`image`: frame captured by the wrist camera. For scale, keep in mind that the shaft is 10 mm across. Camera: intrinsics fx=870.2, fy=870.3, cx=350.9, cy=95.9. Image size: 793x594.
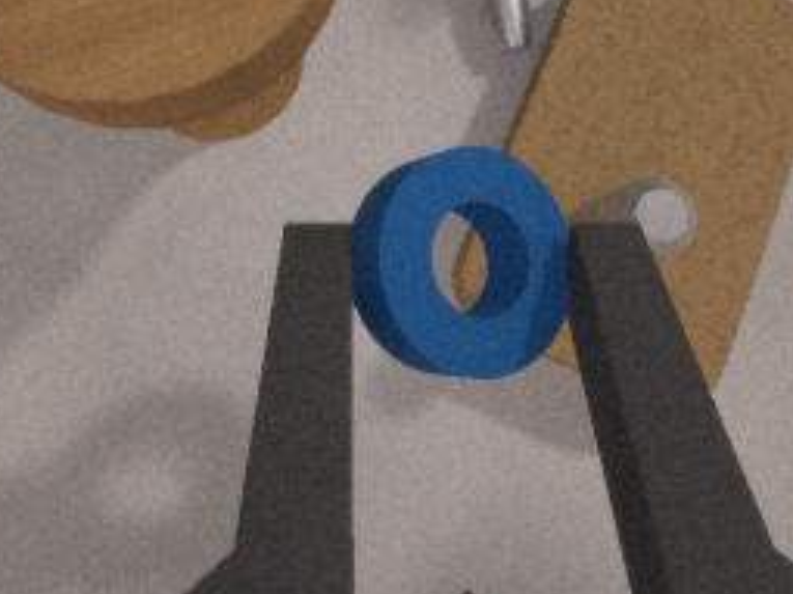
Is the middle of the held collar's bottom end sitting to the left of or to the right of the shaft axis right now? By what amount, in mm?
left, 29 mm
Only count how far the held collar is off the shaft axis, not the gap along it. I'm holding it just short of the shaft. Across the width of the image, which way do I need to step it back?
To the right.
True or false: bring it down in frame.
False
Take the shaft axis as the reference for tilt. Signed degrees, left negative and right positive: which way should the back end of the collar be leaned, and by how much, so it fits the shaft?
-24.7°
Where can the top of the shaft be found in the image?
[662, 214]
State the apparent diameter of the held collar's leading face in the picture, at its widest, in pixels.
217 px
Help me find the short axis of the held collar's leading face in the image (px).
183 px
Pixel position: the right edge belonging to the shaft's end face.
[688, 214]
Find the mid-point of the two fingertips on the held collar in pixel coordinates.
[458, 252]
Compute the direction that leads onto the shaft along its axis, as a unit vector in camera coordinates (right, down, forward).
[0.00, 0.22, 0.97]
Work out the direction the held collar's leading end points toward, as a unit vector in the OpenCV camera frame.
[-0.42, 0.23, 0.88]
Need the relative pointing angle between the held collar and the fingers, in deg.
57.7°
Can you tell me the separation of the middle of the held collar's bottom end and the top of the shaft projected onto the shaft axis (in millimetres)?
8 mm
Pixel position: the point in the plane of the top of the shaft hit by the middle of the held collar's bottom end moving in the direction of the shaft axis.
[435, 265]
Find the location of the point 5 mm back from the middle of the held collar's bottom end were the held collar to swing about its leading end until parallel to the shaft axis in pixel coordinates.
[446, 261]
